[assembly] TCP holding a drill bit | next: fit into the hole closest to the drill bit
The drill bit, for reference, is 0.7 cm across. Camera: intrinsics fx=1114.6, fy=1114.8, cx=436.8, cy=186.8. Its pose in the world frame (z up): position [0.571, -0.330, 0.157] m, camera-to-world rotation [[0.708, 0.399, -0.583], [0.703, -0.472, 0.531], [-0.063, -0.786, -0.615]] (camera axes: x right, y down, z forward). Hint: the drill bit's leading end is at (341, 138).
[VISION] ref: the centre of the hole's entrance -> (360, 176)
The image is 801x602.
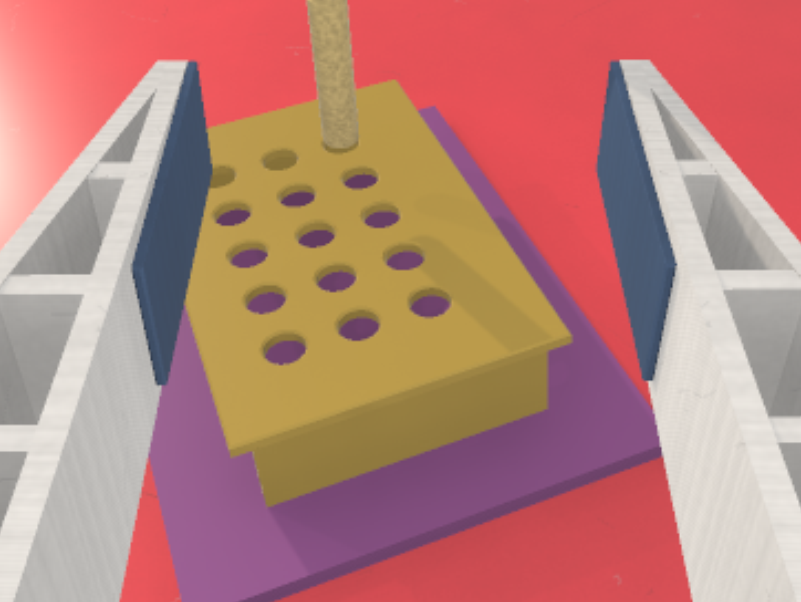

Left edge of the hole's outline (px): (342, 178)
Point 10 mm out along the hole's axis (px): (354, 135)
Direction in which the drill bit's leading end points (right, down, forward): [0.01, 0.70, 0.72]
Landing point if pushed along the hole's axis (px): (347, 182)
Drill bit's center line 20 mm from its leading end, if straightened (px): (328, 49)
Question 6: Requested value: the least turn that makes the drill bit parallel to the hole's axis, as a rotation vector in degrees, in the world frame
[-3, -7, 0]
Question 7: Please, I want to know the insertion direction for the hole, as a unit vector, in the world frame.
[0.00, 0.00, -1.00]
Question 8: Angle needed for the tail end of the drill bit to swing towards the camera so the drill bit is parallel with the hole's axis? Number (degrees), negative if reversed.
-8
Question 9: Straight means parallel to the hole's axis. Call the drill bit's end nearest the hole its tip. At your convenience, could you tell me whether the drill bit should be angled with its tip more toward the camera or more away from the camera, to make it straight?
Toward
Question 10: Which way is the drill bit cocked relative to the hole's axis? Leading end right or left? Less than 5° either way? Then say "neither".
neither
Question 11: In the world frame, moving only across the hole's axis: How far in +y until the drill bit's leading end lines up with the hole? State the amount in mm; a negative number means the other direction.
3.1
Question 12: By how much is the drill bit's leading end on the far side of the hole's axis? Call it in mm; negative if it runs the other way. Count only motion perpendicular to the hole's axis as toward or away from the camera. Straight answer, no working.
-1.6
